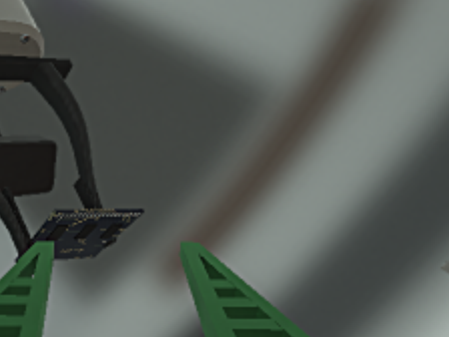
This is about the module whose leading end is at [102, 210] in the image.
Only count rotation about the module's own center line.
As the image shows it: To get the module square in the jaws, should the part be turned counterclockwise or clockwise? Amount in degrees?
Counterclockwise, 10°
